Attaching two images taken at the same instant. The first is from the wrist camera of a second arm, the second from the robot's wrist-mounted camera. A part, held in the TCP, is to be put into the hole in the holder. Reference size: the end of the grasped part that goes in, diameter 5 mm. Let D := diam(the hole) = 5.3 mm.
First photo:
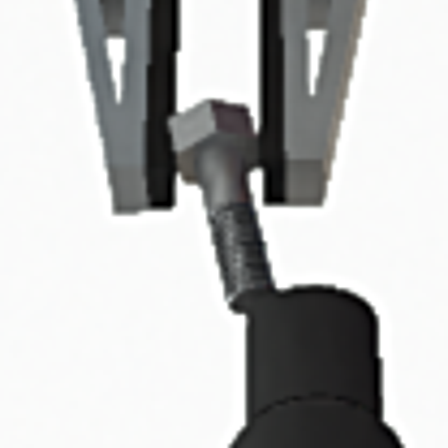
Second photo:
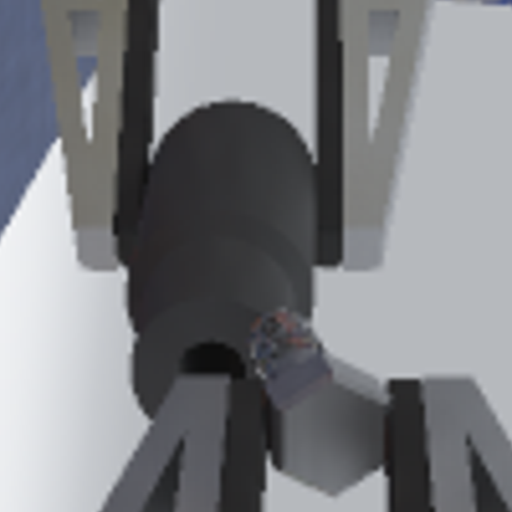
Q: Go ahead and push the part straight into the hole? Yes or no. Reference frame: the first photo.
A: No. Tilt the part's rear end 11.0 degrees right and 6.0 degrees away from the camera, pivoting on its tip. Move the part 5 mm right and 3 mm away from the camera. Then slide it straight in.
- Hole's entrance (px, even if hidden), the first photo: (312, 327)
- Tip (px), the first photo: (253, 302)
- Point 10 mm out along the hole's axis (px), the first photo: (310, 244)
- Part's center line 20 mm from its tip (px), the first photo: (211, 130)
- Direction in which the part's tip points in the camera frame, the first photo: [0.20, 0.85, -0.49]
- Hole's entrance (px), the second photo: (211, 373)
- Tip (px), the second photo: (280, 340)
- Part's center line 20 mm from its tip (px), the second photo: (332, 432)
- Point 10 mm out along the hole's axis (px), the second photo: (205, 433)
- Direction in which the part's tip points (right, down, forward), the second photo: [-0.18, -0.23, 0.96]
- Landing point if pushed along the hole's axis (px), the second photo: (280, 336)
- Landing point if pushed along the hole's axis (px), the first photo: (253, 307)
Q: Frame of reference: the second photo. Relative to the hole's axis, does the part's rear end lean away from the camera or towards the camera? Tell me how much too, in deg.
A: Towards, 7.1 degrees
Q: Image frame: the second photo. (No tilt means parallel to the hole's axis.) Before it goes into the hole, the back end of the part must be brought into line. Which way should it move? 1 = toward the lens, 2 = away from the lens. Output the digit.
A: 2
